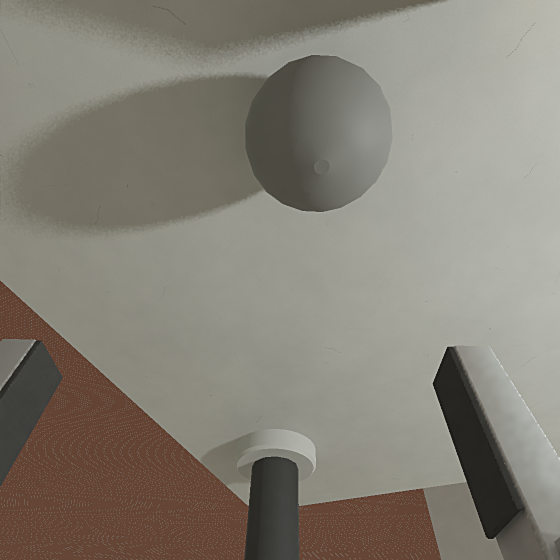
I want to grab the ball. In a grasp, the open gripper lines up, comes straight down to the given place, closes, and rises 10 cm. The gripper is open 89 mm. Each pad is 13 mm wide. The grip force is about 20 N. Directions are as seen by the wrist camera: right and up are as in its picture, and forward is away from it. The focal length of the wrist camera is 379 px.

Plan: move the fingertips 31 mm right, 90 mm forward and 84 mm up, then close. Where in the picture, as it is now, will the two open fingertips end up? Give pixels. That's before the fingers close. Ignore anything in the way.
[234, 140] and [425, 140]

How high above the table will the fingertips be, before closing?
38 mm

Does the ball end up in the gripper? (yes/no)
yes
